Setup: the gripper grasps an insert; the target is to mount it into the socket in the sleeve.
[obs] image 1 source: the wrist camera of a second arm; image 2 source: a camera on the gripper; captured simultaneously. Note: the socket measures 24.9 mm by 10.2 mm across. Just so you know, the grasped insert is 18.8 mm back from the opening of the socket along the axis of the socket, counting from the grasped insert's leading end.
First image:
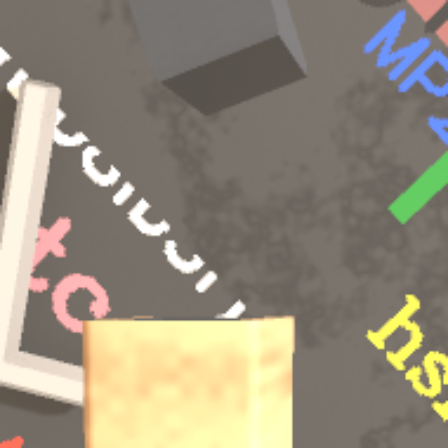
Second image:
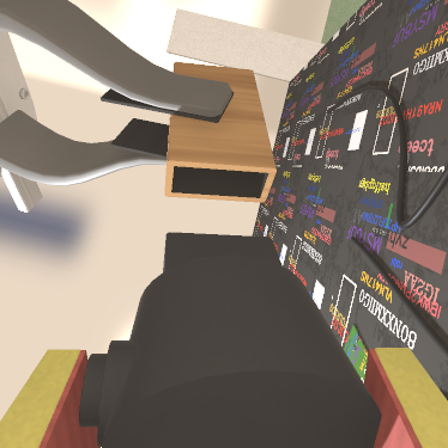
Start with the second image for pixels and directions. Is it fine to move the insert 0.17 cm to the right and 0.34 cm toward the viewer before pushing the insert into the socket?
No. Tilt the insert's back end 4° to the left and 19° away from the viewer, pivoting on its tip. Then make that move, and push it straight in.

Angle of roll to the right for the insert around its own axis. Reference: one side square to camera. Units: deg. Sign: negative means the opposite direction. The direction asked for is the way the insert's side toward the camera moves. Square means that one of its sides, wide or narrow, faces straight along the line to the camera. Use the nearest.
+15
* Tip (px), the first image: (238, 79)
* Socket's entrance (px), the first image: (196, 318)
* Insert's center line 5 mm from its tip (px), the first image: (219, 17)
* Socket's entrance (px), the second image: (219, 182)
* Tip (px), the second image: (216, 250)
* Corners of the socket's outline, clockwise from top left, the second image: (174, 166), (269, 173), (260, 198), (171, 192)
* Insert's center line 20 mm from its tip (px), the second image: (227, 317)
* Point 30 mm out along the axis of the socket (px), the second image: (226, 287)
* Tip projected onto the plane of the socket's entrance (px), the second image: (213, 191)
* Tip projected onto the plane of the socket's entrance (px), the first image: (238, 318)

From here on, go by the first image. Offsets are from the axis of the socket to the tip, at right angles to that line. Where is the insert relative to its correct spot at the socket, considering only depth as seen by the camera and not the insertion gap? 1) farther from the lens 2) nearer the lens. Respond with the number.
2
